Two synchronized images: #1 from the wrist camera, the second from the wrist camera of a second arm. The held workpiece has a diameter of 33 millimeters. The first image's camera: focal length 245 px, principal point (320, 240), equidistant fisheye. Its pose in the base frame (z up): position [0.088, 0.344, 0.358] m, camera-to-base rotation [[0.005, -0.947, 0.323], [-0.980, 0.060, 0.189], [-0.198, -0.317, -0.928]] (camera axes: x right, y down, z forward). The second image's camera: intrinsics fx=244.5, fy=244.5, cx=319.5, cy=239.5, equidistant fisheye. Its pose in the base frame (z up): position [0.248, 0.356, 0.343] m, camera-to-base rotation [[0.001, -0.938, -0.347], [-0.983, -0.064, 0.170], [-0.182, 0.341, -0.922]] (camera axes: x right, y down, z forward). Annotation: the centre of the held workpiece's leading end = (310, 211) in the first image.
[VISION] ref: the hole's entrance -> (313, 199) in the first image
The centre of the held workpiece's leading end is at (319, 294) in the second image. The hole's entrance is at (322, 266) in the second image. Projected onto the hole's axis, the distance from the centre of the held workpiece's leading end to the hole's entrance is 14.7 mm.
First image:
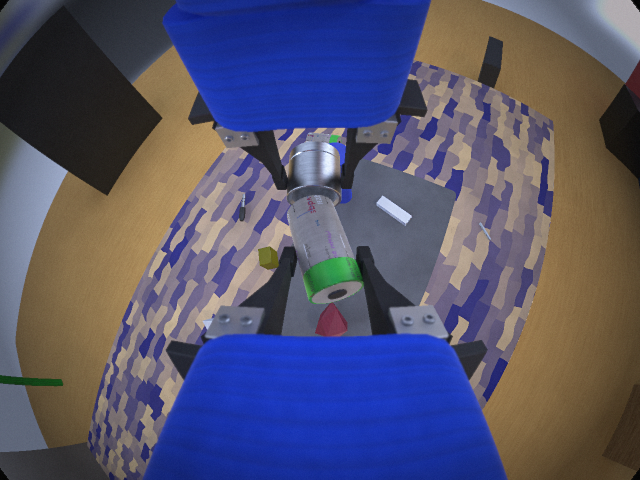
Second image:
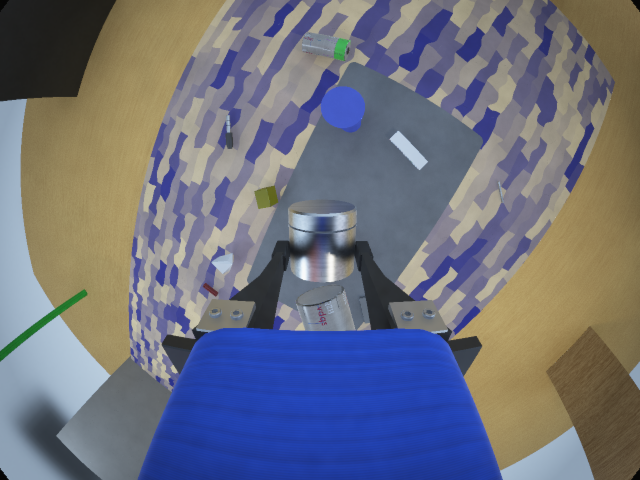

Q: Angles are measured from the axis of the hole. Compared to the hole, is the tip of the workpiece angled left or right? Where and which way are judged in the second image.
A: Left.
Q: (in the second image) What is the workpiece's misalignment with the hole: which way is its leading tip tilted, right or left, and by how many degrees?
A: Left, 16 degrees
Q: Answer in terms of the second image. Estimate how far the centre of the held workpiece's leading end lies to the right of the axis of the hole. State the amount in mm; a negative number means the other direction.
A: -1.8
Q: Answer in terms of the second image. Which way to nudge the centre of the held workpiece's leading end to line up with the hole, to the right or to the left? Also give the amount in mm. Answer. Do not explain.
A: 1.8 mm right
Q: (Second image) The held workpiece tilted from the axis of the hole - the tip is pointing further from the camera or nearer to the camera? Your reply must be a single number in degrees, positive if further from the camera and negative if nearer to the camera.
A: 13
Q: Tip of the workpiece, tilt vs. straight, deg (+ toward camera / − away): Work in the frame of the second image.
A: -13°
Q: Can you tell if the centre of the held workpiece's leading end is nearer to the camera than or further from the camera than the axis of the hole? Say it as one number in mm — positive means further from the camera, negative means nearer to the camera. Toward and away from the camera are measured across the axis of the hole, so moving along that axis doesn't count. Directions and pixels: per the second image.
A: -10.7
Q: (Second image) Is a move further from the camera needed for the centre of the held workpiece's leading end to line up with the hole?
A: yes
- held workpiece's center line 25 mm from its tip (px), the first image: (320, 241)
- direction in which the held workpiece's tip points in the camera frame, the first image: [-0.27, -0.82, 0.51]
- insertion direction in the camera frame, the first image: [0.00, -0.95, 0.32]
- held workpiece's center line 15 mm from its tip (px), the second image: (325, 314)
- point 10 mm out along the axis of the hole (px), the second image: (322, 280)
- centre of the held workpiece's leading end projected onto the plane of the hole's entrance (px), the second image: (319, 274)
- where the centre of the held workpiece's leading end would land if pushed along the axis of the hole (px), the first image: (310, 192)
